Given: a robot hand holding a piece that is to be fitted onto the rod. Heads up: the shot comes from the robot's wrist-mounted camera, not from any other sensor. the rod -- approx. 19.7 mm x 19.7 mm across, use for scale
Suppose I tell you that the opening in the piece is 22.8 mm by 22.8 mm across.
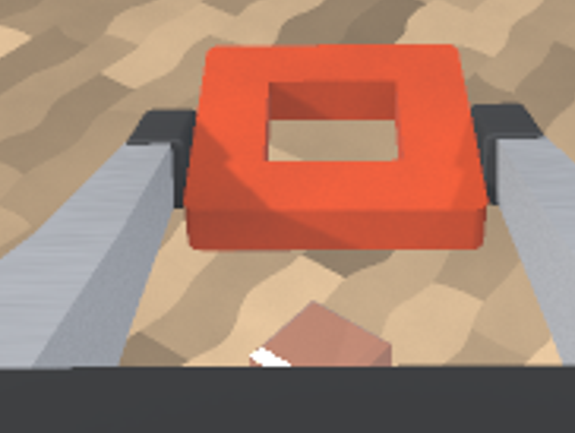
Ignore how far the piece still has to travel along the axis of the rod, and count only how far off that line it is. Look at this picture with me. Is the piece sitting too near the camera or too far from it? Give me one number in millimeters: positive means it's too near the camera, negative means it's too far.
-3 mm
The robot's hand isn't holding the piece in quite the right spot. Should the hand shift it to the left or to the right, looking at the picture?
It should shift it to the left.
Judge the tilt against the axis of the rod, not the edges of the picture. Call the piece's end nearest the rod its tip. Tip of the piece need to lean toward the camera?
Yes
